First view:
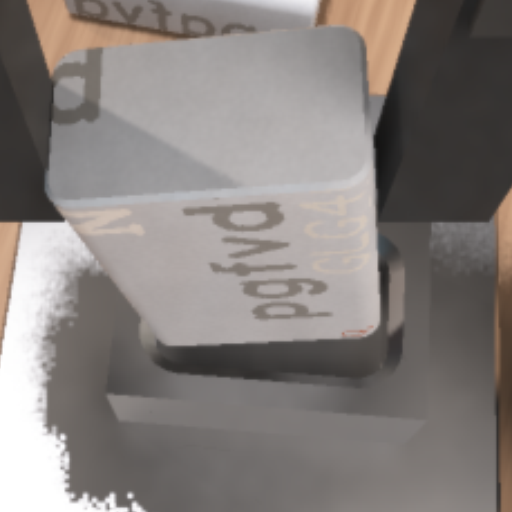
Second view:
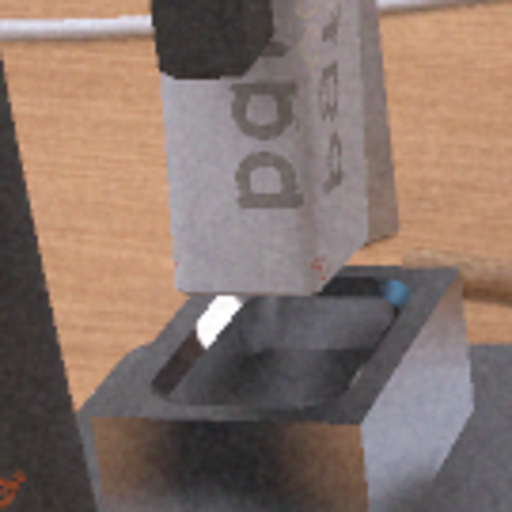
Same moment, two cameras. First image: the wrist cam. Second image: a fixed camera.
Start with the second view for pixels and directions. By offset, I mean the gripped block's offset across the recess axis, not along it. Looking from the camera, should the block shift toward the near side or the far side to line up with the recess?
Near side
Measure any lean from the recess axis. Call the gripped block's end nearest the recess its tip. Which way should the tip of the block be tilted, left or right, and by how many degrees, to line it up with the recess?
Right, 4 degrees
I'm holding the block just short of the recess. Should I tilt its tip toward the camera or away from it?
Away from the camera.
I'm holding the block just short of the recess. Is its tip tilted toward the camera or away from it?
Toward the camera.
